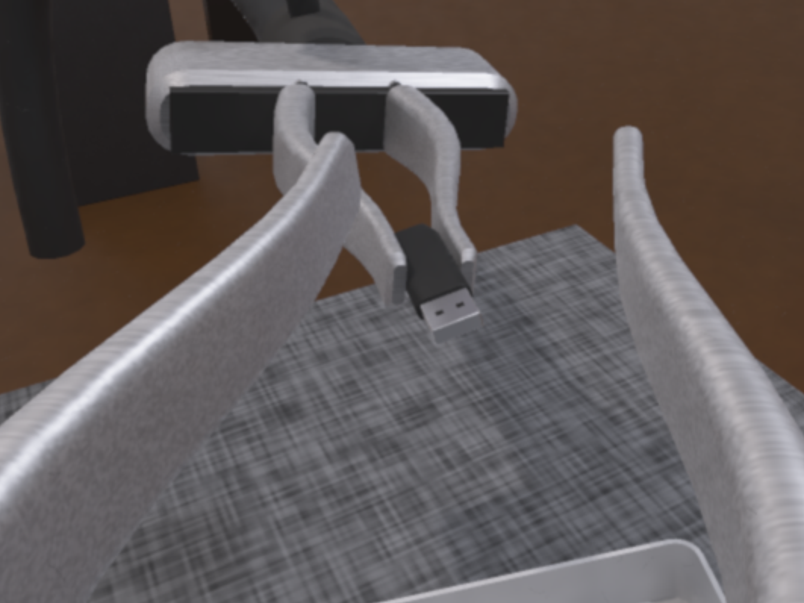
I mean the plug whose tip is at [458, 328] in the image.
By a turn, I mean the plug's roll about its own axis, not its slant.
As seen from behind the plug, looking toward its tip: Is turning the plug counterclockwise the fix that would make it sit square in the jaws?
Yes
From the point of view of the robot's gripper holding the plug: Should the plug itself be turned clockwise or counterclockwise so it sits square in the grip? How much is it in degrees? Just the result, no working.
Counterclockwise, 19°
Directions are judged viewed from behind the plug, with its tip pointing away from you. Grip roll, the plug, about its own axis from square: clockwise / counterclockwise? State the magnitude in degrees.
Clockwise, 19°
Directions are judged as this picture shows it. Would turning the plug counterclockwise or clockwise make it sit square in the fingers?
Clockwise
